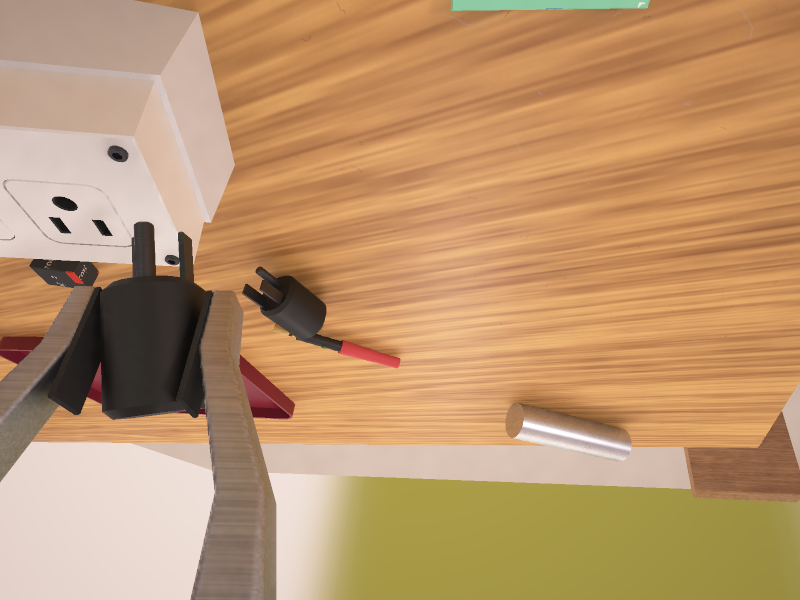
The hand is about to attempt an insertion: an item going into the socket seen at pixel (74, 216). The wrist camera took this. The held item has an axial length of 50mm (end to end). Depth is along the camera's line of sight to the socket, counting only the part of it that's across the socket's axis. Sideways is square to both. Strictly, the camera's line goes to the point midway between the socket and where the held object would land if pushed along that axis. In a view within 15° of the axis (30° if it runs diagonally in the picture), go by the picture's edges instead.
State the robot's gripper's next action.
Tilt the item's back end 17° left and 11° closer to the camera, pivoting on its tip. Roll it 6° clockwise, as seen from its back end. Shift the item 20.0 mm left and 28.4 mm farther from the camera. Then push it straight in.
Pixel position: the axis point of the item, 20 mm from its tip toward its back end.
(157, 301)
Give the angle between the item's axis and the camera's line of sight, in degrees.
69
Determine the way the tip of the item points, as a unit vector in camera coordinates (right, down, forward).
[-0.14, -0.97, 0.19]
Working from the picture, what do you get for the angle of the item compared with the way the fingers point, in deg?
24
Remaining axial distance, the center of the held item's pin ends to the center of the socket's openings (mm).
14.6 mm
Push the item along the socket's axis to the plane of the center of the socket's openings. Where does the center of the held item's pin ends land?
(166, 191)
